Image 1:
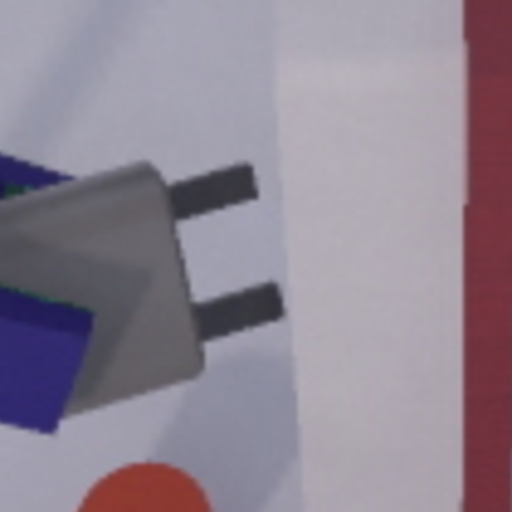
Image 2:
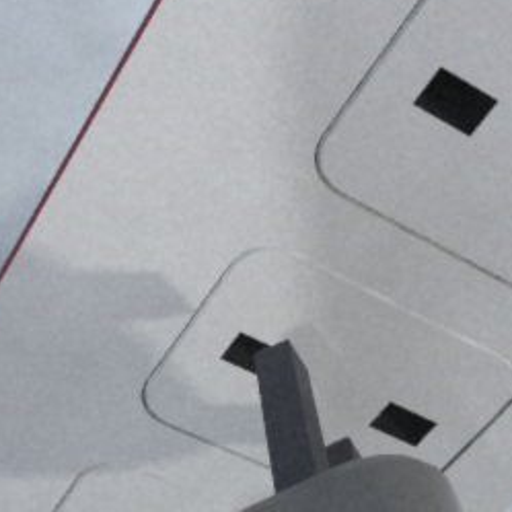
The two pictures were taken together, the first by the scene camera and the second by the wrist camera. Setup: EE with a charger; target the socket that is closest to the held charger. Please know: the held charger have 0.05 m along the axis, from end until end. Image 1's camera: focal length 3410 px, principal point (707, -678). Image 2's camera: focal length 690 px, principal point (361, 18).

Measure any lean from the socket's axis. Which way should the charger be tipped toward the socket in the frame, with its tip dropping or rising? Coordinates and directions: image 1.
dropping
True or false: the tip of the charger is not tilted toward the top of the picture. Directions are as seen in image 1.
False
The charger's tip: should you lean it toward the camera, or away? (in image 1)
toward
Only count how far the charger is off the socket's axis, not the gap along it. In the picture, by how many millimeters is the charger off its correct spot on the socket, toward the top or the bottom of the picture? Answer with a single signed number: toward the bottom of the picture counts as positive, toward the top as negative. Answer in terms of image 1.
-4.5 mm
